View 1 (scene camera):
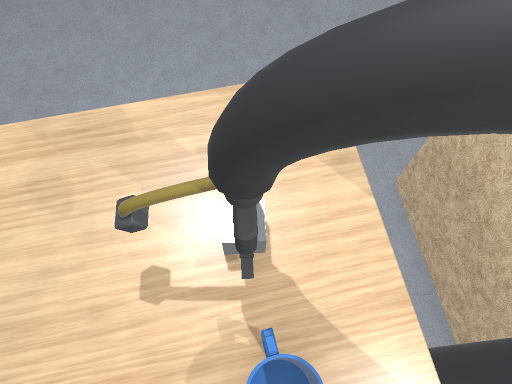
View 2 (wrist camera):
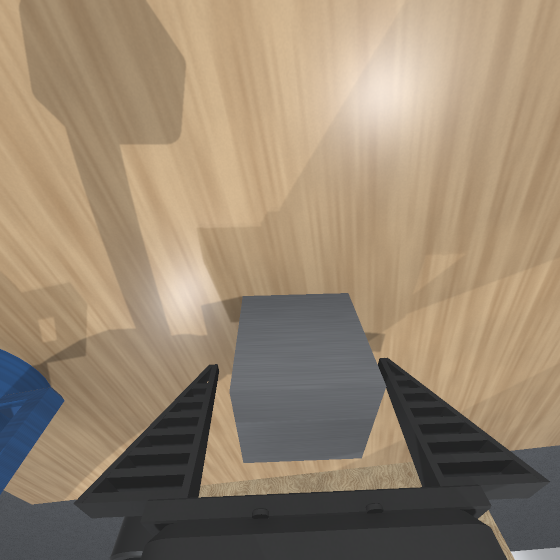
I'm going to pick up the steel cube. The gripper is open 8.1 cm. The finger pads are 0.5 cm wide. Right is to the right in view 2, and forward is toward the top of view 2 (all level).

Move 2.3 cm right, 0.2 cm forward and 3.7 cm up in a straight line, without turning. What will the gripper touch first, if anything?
The steel cube
